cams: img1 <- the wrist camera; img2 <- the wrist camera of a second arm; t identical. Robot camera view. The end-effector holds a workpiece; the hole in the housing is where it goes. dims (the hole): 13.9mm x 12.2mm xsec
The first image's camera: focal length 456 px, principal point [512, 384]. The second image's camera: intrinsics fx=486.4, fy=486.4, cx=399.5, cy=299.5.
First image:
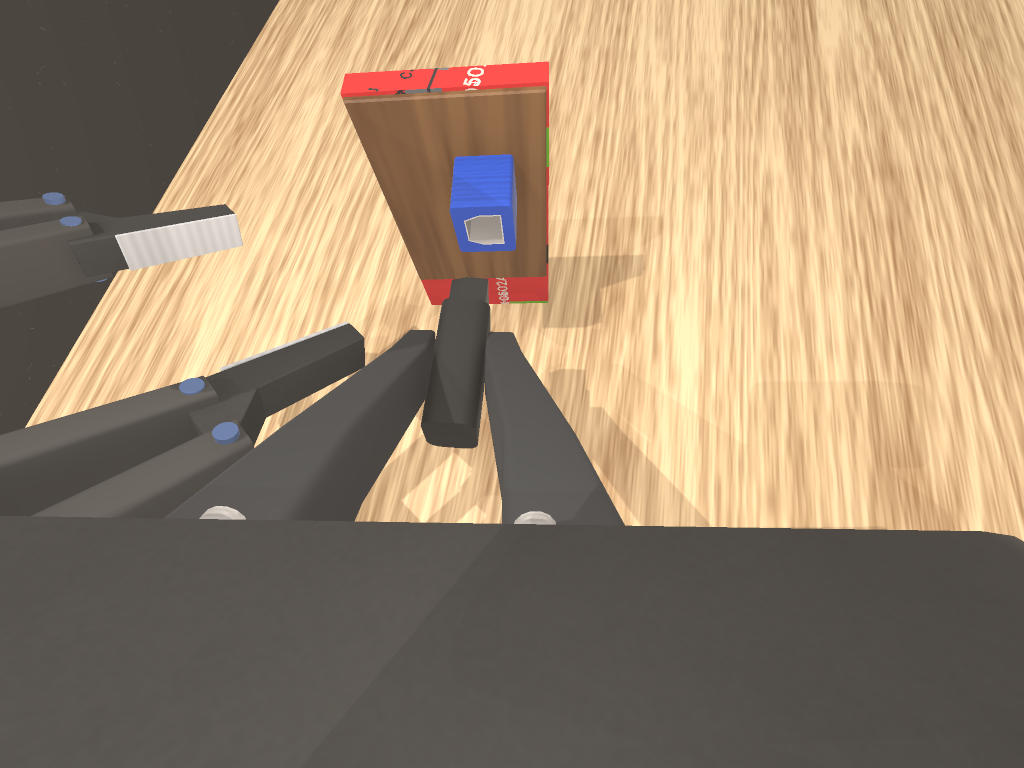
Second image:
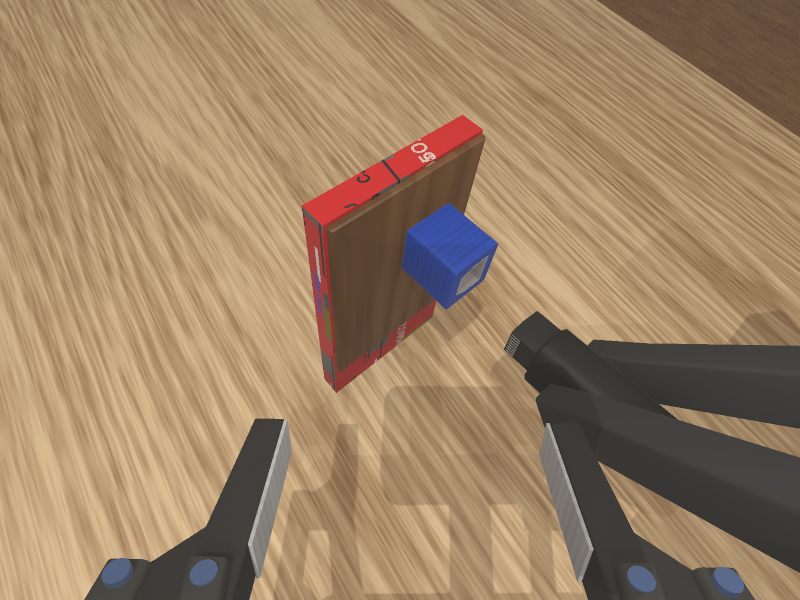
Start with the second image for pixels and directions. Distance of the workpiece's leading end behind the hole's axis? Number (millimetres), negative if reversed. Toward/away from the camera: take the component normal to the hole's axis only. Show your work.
The second image: tip at [519, 331], hole at [471, 277]
The first image: tip at [470, 290], hole at [484, 230]
Let g be the gap along the axis, d the offset away from the second image's camera, and s the offset downward in the second image
s ≈ 3.0 mm
In the second image it looks 23.5 mm out along the axis: 0.96 g + 0.27 d = 23.5
In the first image it looks -3.5 mm across the axis (right is positive): 0.68 d - 0.74 s = -3.5
Solving: g = 25.0 mm, d = -1.9 mm
Final answer: -1.9

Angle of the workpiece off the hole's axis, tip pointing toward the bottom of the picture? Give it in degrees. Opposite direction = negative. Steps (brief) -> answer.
Tip at [519, 331]
20 mm back along its center line: [567, 374]
If it were straight, that would be at [567, 375]
The difference has a component of 1.0 px toward the top of the picture
At about 3.23 px/mm, that's 1.0 / 3.23 = 0.3 mm
Its tail end leans asin(0.3 / 20) = 1° that way, so its tip points toward the bottom of the picture
Final answer: 1

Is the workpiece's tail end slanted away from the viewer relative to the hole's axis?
No

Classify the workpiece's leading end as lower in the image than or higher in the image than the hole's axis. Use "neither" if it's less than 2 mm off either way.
Lower

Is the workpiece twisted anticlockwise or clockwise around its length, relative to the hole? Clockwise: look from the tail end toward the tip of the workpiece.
Clockwise
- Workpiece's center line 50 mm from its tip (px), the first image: [451, 428]
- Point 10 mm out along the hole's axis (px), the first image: [483, 253]
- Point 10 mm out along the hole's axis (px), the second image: [492, 296]
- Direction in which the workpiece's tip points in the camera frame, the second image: [-0.65, -0.62, 0.44]
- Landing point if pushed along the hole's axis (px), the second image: [464, 283]
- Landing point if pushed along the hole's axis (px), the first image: [474, 231]

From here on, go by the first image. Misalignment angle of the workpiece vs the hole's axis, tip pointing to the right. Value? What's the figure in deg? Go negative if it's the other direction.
3
